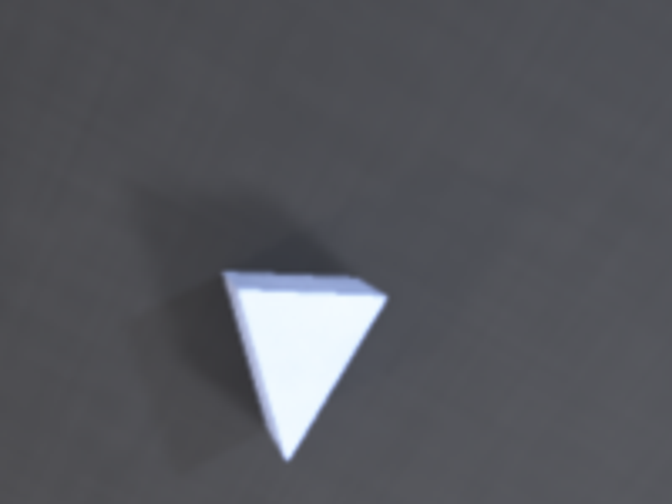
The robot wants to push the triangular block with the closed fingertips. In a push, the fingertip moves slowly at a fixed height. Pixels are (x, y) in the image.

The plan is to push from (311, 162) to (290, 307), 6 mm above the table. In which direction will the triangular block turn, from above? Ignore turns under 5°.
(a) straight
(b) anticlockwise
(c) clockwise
a
